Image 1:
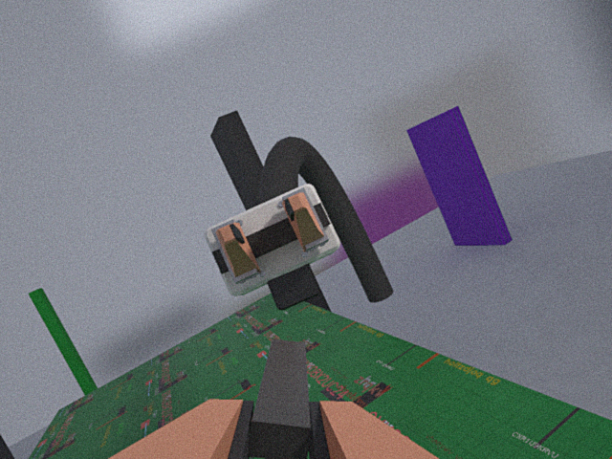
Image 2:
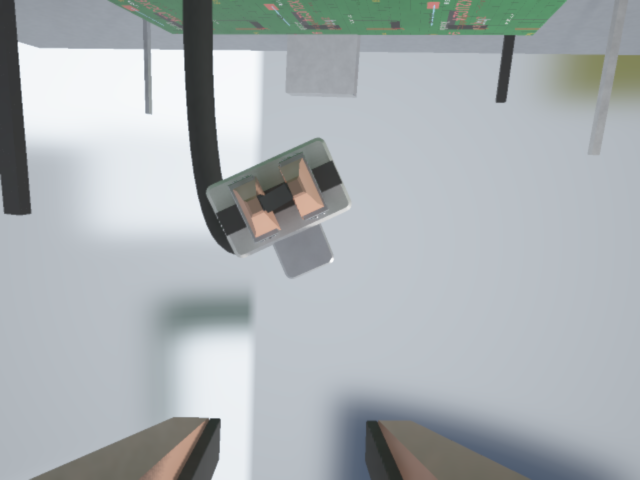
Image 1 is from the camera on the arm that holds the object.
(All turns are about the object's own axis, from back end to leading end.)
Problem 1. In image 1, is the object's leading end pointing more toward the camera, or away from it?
away

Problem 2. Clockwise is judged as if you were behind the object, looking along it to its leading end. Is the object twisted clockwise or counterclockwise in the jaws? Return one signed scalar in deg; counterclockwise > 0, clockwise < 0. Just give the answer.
-6
